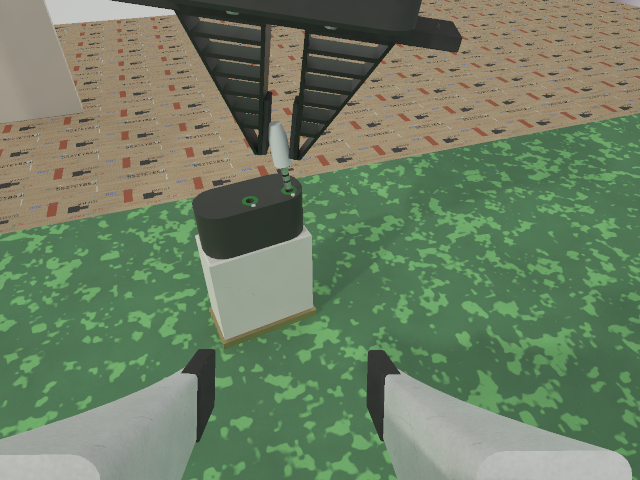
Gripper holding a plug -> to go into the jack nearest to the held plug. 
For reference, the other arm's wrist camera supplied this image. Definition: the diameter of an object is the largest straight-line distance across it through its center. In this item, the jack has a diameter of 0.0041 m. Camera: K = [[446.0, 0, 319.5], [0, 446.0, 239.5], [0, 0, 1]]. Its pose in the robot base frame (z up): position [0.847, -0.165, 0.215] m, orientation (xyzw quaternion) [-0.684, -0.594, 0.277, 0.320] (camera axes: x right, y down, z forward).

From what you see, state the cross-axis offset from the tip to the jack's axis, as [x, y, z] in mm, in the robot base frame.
[-2.9, 0.5, 0.0]
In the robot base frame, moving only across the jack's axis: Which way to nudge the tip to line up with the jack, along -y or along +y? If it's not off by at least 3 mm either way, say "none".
none
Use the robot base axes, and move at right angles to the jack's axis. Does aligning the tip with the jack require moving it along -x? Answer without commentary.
yes
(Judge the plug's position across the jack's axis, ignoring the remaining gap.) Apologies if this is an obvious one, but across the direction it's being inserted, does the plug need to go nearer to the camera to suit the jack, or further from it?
further
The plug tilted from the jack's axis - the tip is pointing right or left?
right
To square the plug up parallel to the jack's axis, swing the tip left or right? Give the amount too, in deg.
left, 8°
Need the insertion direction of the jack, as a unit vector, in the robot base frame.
[0.00, 0.00, -1.00]
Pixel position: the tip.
(288, 188)
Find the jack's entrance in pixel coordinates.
(289, 190)
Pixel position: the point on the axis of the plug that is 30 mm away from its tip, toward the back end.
(276, 132)
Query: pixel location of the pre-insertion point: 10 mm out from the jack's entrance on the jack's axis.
(288, 173)
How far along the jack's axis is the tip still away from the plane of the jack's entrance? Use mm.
3.1 mm
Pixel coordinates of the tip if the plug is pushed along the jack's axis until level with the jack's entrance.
(288, 193)
